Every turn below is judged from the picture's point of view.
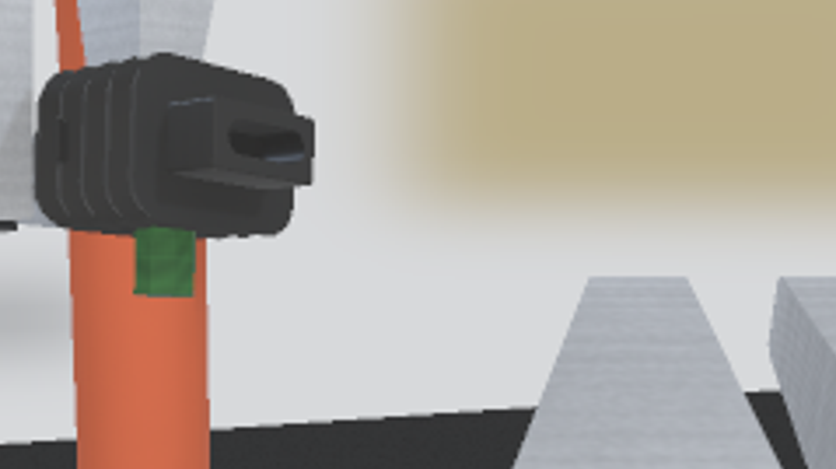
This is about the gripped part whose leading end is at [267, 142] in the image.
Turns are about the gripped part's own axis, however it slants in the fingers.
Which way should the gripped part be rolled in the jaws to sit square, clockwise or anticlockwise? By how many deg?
Anticlockwise, 8°
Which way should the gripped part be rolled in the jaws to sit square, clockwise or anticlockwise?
Anticlockwise
